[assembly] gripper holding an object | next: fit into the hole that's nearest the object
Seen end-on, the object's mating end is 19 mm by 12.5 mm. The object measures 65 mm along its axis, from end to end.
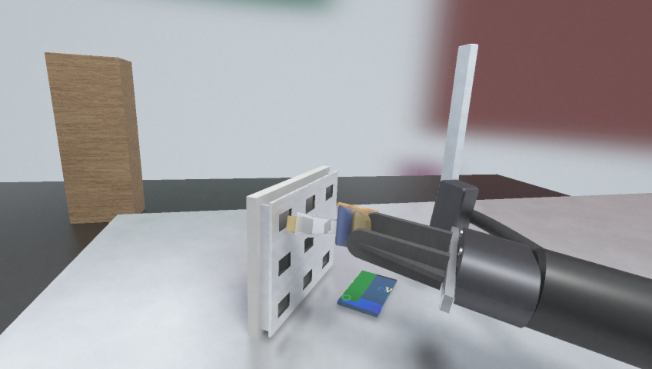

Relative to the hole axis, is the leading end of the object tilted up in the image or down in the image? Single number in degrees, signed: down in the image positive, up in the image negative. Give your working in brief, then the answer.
Leading end at [291, 224]
50 mm back along its center line: [348, 227]
If it were straight, that would be at [348, 236]
The difference has a component of 8.0 px up in the image
At about 1.3 px/mm, that's 8.0 / 1.3 = 6.2 mm
Its back end leans asin(6.2 / 50) = 7° that way, so its leading end points down in the image
So: 7

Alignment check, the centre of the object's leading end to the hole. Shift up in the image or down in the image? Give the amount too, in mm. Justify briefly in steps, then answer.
Leading end at [291, 224], hole at [285, 219]
Gap along the axis ≈ 6.0 mm
Pushed straight in, it lands at [285, 223]
Its miss has a component of 3.7 px down in the image
Scale that way ≈ 1.2 px/mm
Offset = 3.7 / 1.2 = 3.1 mm
So: up, 3.1 mm

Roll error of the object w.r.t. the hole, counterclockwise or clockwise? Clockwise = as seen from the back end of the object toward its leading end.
clockwise

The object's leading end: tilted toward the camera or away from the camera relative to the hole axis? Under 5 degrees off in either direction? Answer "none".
none

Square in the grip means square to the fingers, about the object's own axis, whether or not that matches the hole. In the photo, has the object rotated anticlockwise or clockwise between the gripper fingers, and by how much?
It has rotated 25° clockwise between the fingers.

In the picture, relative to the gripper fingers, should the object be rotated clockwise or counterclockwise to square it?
It should be rotated counterclockwise.

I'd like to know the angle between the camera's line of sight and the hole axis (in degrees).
63 degrees

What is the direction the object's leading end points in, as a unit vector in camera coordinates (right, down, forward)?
[-0.92, 0.00, 0.39]

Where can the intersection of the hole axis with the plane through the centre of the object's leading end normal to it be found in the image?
[291, 220]
